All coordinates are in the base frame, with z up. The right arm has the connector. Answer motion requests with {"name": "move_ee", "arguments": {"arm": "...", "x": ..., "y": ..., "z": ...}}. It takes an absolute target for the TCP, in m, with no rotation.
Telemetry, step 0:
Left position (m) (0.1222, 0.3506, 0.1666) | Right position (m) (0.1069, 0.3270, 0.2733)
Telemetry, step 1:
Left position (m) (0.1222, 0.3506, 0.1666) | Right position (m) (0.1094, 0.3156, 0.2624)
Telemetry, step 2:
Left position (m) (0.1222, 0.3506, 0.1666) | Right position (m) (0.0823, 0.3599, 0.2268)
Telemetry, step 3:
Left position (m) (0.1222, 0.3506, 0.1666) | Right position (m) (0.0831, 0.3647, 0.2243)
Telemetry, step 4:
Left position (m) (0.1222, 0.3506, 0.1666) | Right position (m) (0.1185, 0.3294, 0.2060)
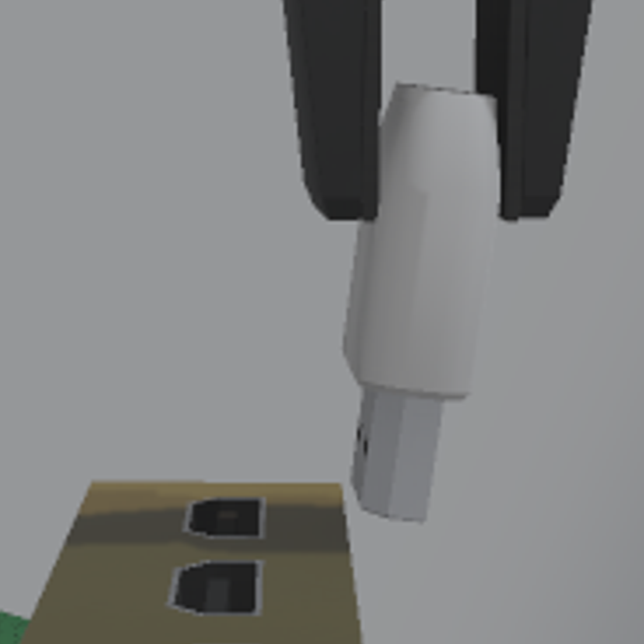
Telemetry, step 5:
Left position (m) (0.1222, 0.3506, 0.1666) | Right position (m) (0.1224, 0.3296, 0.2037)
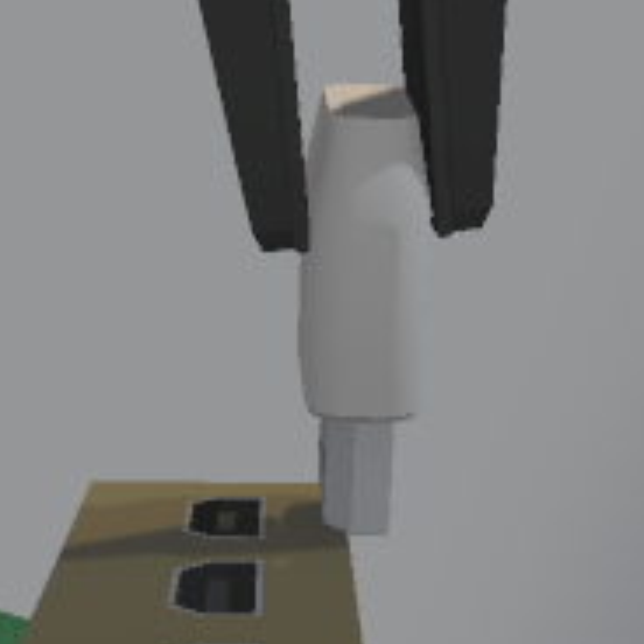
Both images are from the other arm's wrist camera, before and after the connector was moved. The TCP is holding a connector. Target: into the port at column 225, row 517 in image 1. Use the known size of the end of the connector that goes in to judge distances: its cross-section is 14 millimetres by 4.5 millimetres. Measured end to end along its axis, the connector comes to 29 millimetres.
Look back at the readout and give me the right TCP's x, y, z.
(0.1224, 0.3296, 0.2037)
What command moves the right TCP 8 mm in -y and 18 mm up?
{"name": "move_ee", "arguments": {"arm": "right", "x": 0.1224, "y": 0.3216, "z": 0.2217}}
